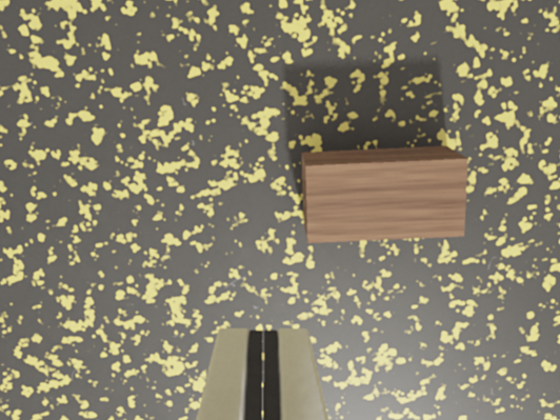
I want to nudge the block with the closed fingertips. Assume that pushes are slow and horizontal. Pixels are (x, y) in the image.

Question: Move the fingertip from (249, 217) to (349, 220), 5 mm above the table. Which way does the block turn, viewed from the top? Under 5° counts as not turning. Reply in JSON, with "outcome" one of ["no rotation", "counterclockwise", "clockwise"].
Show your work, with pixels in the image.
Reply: In the image, it goes mostly right.
The center of mass is at (380, 192). Projected to the push's height, it's at (377, 189).
The push's line passes below the center of mass.
Pushing right, below the center of mass, turns it counterclockwise.
Answer: {"outcome": "counterclockwise"}
